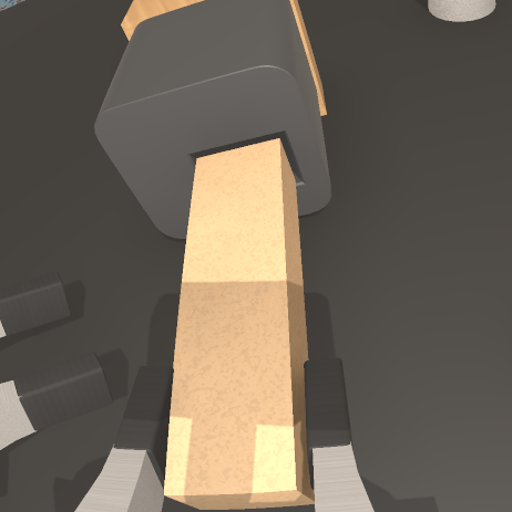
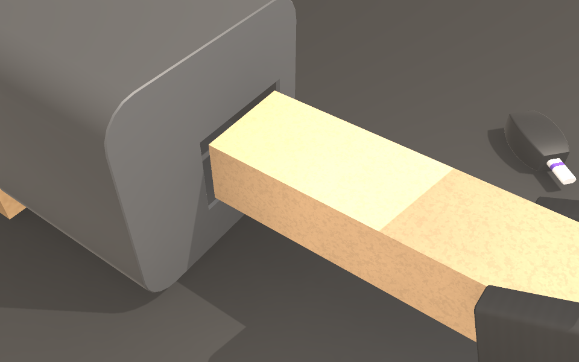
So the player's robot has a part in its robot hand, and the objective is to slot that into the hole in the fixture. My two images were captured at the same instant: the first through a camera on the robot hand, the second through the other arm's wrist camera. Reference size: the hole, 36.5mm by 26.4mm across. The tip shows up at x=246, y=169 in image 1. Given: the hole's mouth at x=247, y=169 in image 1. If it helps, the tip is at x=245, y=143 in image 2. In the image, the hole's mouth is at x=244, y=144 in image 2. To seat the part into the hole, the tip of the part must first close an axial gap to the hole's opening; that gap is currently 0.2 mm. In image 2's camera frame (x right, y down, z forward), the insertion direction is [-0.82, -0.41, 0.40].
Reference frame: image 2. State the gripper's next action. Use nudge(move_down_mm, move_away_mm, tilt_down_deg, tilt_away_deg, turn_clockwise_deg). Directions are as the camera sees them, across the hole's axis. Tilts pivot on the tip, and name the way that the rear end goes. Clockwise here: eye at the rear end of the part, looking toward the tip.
nudge(0.2, 0.2, 0, 0, 0)
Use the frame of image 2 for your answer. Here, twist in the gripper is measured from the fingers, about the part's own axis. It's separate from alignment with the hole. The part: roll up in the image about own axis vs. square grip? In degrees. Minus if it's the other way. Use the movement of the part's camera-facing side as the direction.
-10.6
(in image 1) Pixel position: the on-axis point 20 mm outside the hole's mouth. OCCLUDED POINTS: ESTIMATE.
x=246, y=208
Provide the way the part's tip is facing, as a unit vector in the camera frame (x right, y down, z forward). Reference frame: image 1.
[-0.03, -0.68, 0.73]
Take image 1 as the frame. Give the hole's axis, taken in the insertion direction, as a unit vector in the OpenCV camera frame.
[-0.03, -0.68, 0.73]
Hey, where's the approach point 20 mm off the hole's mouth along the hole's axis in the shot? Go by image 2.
x=296, y=169
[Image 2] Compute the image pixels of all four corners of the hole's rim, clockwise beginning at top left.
x=201, y=143, x=278, y=82, x=278, y=144, x=210, y=206
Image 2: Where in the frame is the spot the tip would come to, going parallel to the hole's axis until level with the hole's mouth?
x=244, y=143
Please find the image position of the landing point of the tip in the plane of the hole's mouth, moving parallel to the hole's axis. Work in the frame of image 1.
x=247, y=169
